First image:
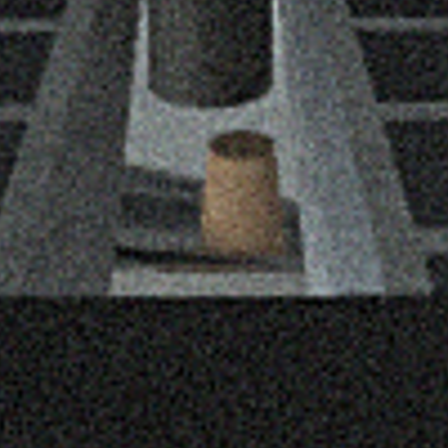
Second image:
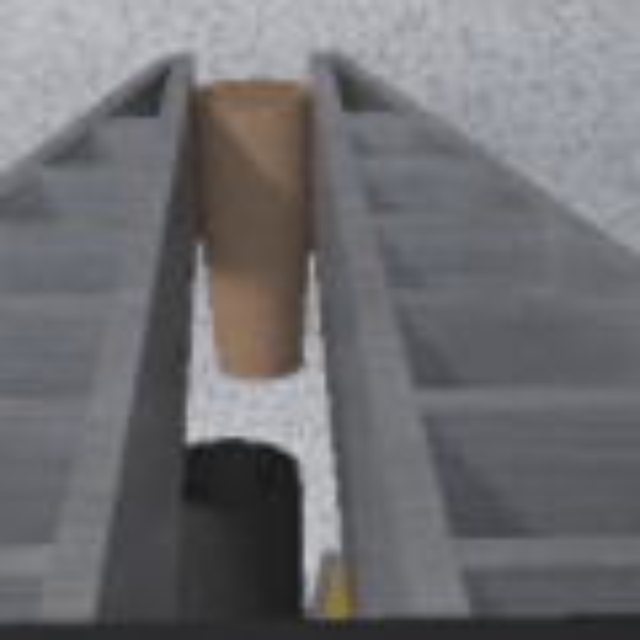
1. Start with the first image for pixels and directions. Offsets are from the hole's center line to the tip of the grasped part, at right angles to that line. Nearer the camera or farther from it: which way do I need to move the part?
Nearer the camera.
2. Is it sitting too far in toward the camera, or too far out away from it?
Too far out away from it
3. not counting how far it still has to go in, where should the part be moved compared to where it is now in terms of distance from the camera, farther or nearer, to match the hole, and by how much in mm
nearer, 3.6 mm
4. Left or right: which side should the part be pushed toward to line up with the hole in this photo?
left
